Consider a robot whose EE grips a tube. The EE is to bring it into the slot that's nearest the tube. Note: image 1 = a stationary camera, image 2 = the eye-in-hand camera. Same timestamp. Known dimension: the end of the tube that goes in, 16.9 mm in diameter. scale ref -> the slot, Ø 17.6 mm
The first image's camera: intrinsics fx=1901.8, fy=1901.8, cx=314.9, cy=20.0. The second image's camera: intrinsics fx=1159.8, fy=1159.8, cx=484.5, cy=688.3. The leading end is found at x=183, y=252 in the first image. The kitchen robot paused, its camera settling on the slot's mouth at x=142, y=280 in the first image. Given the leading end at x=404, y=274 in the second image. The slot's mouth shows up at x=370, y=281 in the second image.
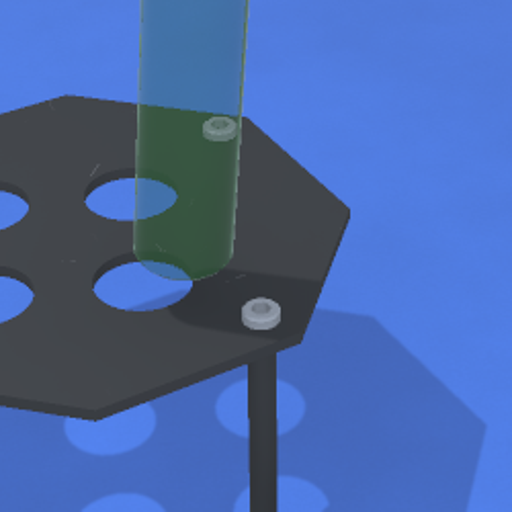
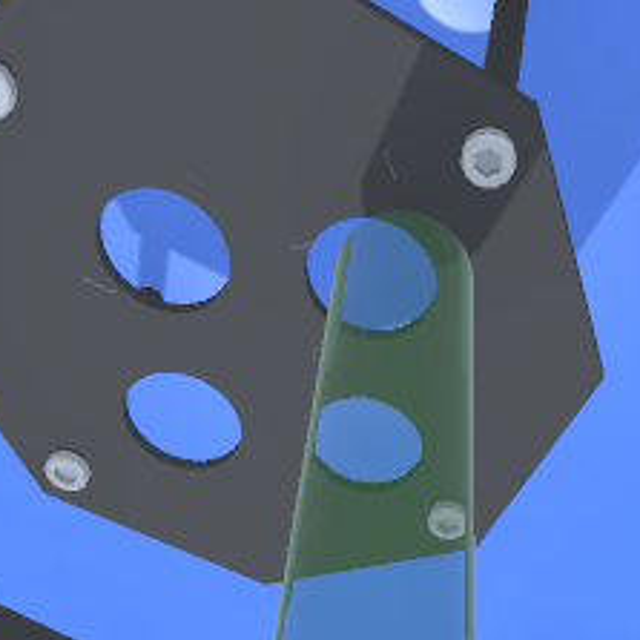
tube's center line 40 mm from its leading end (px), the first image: x=192, y=54
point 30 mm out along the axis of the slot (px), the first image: x=135, y=133
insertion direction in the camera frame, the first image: [0.00, 0.88, 0.47]
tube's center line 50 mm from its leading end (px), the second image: x=384, y=527
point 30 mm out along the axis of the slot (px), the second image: x=336, y=417
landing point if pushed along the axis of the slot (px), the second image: x=412, y=238
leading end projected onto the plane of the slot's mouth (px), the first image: x=184, y=294
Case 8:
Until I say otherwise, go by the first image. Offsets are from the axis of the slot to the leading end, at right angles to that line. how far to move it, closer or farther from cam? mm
farther, 5 mm
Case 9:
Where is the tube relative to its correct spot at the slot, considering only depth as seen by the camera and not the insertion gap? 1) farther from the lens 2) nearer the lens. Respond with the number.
2
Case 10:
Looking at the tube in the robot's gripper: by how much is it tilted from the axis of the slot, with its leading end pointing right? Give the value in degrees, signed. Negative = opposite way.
-4
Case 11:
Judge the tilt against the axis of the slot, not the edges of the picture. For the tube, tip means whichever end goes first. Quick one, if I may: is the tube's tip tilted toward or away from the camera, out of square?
Away
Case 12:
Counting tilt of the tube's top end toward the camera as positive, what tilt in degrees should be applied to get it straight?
-4°
